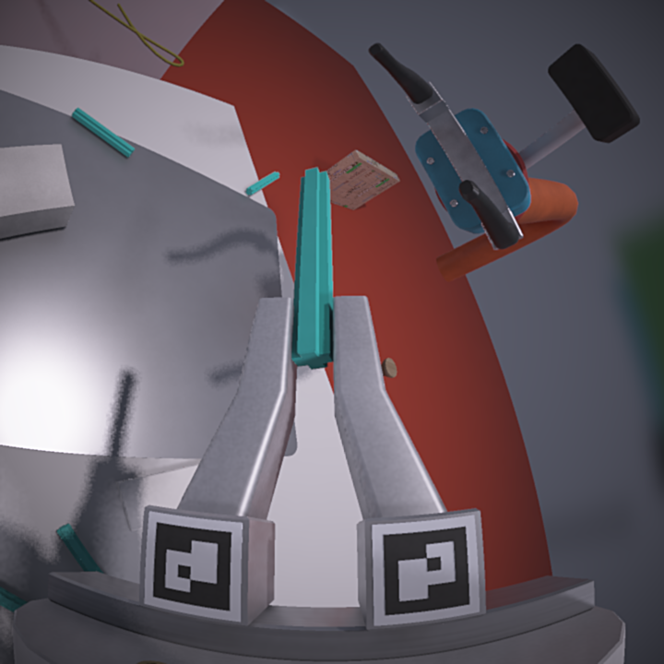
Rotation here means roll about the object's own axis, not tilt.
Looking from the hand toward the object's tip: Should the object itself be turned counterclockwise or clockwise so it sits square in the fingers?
Clockwise

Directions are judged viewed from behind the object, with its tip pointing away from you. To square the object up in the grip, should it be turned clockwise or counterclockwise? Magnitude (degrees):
Clockwise, 15°
